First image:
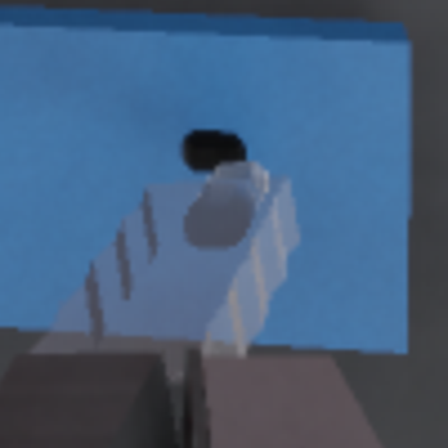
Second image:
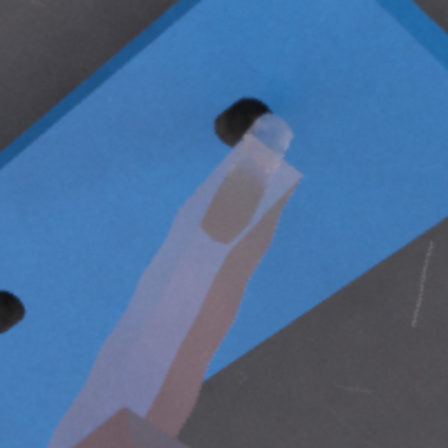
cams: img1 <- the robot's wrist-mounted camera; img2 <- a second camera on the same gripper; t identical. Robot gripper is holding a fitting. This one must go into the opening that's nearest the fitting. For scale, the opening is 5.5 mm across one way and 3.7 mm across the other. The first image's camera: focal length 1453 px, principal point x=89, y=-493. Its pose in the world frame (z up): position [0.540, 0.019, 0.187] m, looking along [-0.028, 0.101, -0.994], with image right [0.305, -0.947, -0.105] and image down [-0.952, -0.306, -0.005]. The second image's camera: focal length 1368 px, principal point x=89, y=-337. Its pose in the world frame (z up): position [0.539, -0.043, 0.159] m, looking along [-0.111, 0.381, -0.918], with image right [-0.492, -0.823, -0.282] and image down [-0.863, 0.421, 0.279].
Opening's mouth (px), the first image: x=213, y=152
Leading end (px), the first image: x=241, y=179
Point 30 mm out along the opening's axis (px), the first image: x=204, y=354
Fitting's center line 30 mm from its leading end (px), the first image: x=138, y=359
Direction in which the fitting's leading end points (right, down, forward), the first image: [0.32, 0.06, 0.95]
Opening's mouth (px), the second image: x=243, y=123
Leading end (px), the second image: x=268, y=134
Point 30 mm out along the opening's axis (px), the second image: x=157, y=405
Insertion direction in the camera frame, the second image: [0.28, -0.28, 0.92]
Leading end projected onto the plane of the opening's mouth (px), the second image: x=273, y=118
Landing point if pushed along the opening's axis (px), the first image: x=241, y=167

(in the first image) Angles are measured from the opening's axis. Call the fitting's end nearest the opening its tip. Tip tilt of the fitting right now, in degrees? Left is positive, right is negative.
-13°

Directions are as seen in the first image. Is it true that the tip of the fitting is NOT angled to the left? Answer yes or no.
yes

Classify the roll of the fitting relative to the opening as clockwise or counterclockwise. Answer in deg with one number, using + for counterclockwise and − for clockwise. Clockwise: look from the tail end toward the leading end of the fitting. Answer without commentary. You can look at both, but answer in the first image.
12

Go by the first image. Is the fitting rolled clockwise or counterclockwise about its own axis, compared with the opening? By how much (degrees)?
Counterclockwise, 12°

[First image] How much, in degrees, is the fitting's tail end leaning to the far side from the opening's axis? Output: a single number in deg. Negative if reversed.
-3

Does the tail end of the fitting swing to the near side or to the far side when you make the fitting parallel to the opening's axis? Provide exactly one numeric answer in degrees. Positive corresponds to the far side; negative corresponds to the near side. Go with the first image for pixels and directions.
3

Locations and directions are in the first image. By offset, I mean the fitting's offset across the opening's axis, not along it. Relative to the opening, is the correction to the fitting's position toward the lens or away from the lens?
Toward the lens

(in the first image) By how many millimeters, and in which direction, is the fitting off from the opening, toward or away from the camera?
1 mm away from the camera

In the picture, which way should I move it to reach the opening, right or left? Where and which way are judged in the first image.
left

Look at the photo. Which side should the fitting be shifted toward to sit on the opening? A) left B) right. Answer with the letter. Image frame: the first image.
A

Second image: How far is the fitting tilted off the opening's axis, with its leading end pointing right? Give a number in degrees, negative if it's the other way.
9

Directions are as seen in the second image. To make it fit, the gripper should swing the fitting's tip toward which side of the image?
Left
